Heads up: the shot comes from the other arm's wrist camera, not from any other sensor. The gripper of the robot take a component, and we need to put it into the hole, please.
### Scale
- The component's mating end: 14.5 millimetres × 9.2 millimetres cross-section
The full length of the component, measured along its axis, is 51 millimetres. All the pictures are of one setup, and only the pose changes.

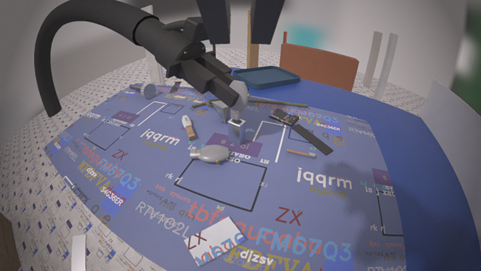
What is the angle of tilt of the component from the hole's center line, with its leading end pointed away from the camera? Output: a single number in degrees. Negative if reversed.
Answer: -7

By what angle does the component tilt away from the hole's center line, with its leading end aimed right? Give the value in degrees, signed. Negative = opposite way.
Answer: -5

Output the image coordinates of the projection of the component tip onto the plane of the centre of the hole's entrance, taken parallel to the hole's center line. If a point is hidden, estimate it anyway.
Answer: (235, 121)

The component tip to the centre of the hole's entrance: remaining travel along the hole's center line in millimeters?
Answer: 5.7 mm

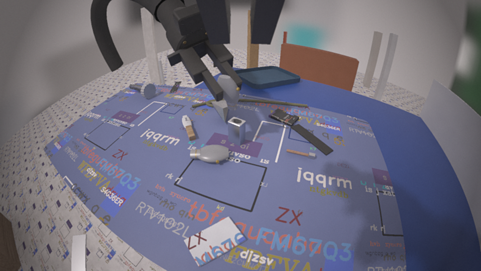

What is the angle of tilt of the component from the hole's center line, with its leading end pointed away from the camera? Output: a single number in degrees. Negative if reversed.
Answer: 15

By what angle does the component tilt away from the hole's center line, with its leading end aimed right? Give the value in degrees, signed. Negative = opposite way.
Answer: 10

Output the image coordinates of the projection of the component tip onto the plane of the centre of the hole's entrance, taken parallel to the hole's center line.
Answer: (232, 118)

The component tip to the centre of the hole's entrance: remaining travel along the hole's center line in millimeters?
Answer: 18.0 mm

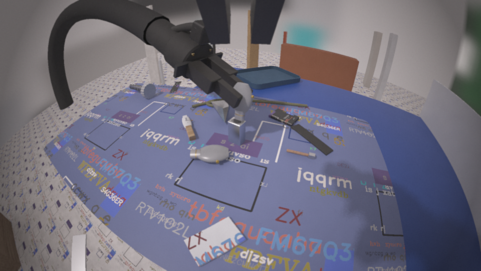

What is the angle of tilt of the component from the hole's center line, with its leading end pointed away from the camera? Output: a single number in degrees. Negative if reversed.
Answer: -8

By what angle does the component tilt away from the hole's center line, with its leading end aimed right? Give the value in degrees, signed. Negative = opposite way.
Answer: -5

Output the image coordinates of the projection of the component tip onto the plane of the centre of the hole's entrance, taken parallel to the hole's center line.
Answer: (239, 119)

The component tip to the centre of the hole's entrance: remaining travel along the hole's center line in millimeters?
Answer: 0.8 mm

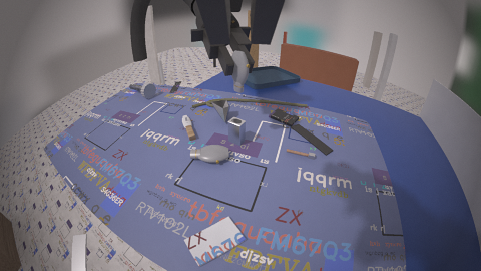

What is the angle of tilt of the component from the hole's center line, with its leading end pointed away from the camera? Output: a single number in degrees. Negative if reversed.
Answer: 0

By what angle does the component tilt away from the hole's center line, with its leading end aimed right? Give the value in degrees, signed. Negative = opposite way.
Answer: 0

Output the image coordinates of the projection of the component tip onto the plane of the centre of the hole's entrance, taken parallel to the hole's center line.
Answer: (238, 119)

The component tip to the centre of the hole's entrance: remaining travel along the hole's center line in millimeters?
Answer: 43.7 mm

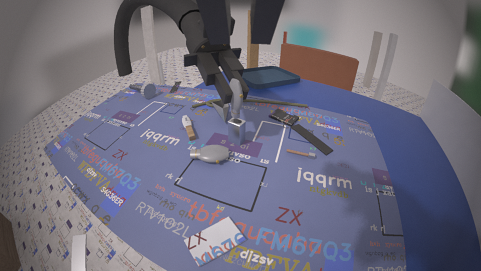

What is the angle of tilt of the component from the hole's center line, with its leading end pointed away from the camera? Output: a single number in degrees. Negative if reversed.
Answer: 0

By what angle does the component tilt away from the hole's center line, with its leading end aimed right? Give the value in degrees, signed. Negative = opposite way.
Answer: 0

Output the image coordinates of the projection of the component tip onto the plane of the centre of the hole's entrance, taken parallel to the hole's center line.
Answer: (235, 121)

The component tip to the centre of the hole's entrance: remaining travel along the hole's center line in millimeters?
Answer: 8.6 mm

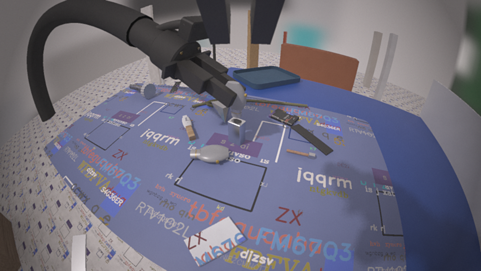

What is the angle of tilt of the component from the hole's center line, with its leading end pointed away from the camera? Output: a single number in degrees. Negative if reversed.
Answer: 5

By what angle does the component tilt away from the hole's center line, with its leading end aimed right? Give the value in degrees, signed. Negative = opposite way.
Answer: 4

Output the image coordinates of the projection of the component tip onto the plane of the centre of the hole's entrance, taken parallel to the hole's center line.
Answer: (236, 120)

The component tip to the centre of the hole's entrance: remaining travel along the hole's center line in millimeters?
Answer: 6.8 mm

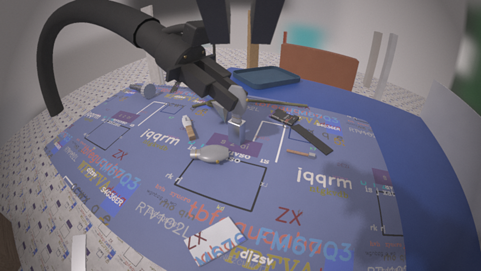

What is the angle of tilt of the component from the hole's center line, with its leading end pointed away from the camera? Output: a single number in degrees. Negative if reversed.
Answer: 0

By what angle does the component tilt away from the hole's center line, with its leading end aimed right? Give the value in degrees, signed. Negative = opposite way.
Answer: 0

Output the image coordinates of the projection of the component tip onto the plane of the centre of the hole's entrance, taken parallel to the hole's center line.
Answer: (236, 121)

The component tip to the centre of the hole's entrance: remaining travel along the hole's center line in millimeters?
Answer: 0.2 mm

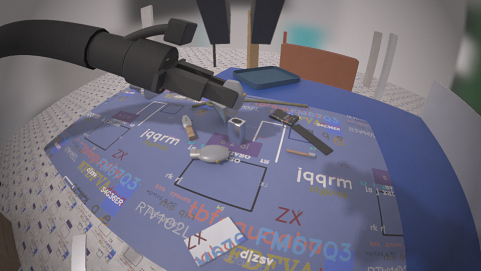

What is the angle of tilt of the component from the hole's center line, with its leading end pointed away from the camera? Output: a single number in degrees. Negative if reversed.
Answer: 4

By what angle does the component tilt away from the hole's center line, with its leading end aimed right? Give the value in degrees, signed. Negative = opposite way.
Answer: -2

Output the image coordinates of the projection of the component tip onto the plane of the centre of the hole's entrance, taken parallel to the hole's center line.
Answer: (232, 120)

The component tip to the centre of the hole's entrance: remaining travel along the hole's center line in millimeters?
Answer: 8.5 mm
